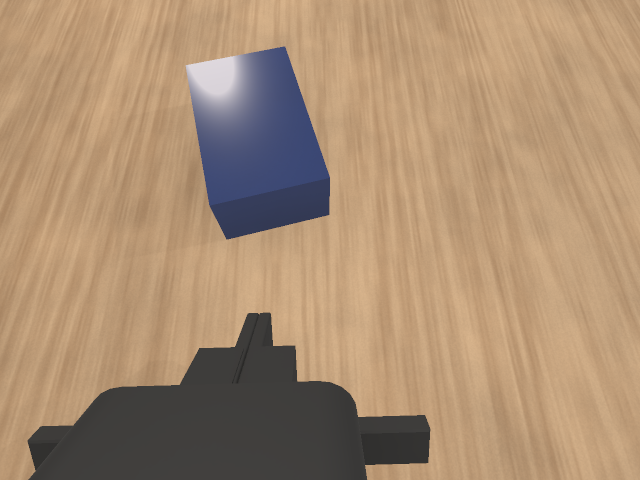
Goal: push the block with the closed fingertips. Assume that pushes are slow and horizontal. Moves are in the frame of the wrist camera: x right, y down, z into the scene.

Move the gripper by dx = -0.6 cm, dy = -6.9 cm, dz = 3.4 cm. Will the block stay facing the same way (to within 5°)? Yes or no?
Yes

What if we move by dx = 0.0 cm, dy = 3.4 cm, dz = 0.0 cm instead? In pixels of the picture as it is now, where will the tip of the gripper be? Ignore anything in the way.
[261, 424]
